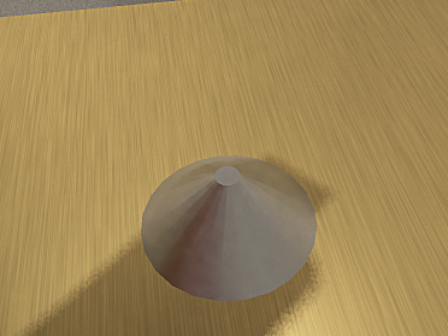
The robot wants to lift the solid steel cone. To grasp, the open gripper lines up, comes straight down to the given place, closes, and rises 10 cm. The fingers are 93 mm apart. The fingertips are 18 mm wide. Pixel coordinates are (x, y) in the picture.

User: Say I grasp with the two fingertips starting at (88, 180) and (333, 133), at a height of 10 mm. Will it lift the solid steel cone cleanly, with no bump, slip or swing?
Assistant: No
